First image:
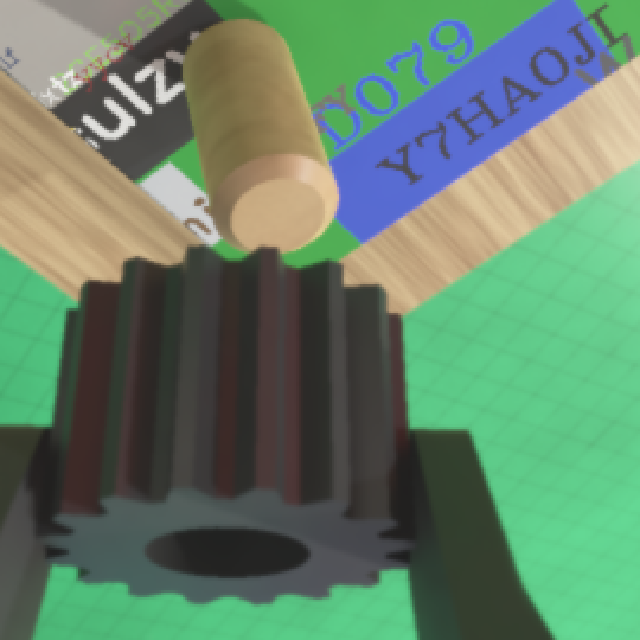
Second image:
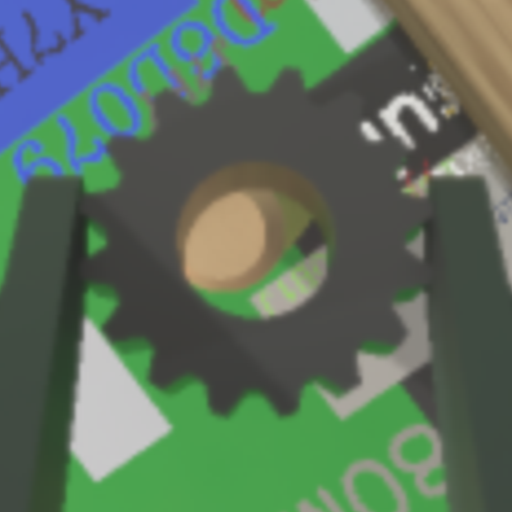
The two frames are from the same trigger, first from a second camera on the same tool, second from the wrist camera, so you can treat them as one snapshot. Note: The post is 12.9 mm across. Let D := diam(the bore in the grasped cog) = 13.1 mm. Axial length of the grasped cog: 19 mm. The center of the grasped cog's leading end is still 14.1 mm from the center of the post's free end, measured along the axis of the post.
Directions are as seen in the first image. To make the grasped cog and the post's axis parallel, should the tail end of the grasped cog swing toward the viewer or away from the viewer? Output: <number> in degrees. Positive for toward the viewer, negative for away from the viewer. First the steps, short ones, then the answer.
If it were straight, the grasped cog would be seen about 46° from end-on
It's seen about 63° from end-on
Its tail end leans 63 - 46 = 17° away from the viewer, so its leading end points toward the viewer
Final answer: 17
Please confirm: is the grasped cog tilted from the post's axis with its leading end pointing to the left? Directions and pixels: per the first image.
No
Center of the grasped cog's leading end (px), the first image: [235, 330]
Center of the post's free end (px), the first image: [278, 216]
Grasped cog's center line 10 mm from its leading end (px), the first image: [231, 439]
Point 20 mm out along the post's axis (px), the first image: [319, 365]
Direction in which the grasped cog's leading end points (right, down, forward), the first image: [0.01, -0.80, 0.60]
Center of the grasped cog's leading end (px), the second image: [256, 259]
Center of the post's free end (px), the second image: [218, 232]
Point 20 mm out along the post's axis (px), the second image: [173, 278]
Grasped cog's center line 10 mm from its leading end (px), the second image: [256, 249]
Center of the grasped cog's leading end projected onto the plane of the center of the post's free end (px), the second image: [282, 228]
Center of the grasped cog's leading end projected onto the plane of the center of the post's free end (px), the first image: [214, 228]
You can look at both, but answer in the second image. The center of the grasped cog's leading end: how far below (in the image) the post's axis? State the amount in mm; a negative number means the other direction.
-0.6
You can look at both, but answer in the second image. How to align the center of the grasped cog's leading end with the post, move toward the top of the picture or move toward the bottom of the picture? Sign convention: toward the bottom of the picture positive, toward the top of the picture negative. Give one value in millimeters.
0.6
